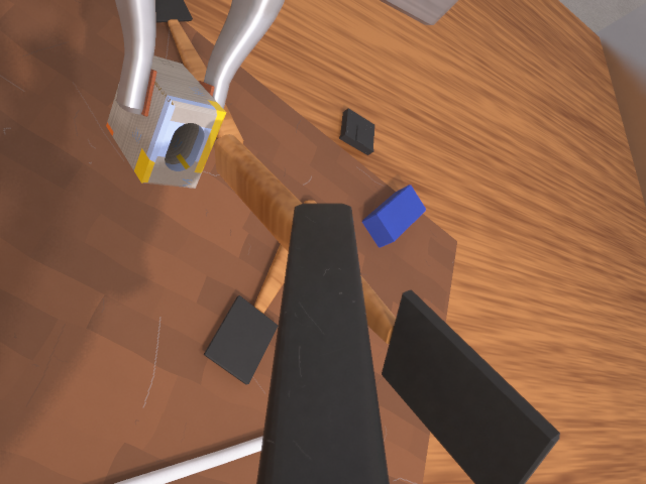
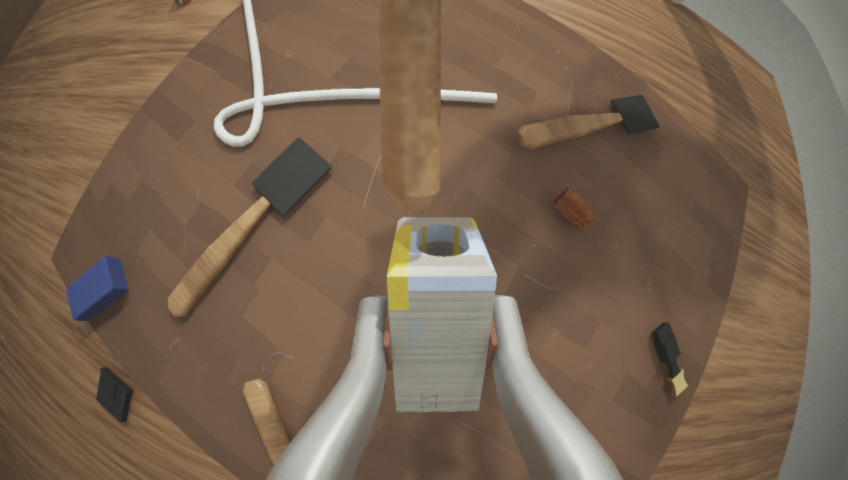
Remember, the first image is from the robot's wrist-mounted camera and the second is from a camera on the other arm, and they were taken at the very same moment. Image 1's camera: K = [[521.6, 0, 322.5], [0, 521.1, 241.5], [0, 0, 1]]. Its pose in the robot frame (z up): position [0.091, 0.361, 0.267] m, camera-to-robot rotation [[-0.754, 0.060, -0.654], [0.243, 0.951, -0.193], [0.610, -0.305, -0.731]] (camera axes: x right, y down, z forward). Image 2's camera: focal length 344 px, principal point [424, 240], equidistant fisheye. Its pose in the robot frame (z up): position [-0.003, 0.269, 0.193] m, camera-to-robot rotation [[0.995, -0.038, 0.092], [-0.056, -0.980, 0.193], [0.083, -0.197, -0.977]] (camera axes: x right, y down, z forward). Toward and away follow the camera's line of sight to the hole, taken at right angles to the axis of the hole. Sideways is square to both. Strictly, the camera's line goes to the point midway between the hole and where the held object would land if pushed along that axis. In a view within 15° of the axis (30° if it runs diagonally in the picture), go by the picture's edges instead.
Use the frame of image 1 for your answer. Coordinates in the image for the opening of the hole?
[184, 147]
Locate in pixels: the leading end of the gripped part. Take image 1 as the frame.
[221, 149]
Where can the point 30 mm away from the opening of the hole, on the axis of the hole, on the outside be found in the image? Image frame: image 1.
[222, 197]
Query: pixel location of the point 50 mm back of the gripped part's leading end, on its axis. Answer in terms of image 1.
[301, 234]
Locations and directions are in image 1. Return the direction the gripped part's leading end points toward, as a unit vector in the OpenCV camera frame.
[-0.56, -0.58, 0.59]
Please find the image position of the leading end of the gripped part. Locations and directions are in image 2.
[409, 204]
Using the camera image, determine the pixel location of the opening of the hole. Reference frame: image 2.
[442, 238]
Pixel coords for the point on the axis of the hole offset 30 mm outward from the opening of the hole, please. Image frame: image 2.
[444, 104]
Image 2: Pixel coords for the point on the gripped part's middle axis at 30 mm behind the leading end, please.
[408, 50]
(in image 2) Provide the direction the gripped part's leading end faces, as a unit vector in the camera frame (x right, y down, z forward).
[0.00, 0.90, 0.43]
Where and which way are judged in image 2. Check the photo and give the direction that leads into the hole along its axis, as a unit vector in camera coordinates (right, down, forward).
[0.00, 0.92, 0.38]
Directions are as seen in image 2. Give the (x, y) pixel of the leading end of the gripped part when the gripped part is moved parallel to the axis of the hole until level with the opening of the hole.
[410, 250]
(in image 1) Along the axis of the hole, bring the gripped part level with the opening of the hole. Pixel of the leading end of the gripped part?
[208, 134]
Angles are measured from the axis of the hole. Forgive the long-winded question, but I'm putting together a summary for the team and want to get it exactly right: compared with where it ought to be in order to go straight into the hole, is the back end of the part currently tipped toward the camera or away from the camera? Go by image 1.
Toward
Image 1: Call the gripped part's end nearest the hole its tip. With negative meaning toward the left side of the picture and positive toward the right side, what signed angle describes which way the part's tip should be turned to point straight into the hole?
+2.1°
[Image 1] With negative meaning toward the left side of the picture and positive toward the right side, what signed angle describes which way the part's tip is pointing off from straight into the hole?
-2.1°
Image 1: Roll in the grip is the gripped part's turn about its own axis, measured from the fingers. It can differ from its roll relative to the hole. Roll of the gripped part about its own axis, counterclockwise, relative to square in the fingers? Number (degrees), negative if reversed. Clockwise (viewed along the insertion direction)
-5.9
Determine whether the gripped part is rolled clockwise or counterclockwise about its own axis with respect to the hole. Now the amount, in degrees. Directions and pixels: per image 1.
Counterclockwise, 25.0°
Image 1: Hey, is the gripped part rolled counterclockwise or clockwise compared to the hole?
Counterclockwise
